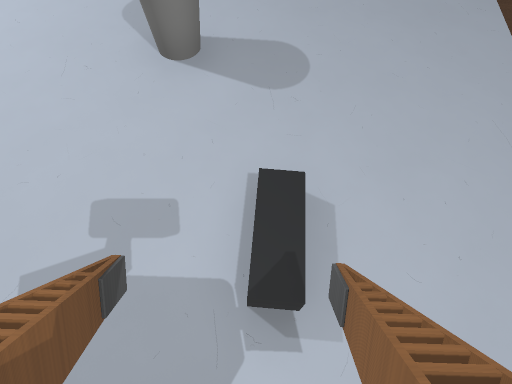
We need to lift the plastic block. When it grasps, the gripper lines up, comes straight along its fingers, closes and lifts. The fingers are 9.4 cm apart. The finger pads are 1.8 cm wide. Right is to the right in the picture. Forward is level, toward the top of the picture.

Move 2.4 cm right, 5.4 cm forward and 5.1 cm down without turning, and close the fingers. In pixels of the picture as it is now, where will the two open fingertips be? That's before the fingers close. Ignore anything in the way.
(203, 217) and (337, 222)

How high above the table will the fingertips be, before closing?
1.4 cm

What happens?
It's held firmly, and lifts cleanly.

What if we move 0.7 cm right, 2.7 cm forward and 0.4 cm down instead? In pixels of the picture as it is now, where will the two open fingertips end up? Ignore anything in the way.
(154, 223) and (335, 230)

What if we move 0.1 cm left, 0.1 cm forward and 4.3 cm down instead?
(149, 291) and (310, 297)

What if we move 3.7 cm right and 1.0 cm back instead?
(204, 294) and (413, 302)

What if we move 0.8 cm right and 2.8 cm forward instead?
(154, 218) and (338, 225)

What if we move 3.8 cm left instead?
(41, 272) and (246, 279)

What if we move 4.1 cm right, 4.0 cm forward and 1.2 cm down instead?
(222, 209) and (387, 215)

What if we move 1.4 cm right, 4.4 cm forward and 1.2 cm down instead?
(175, 202) and (339, 208)

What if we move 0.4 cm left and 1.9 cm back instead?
(108, 316) and (327, 323)
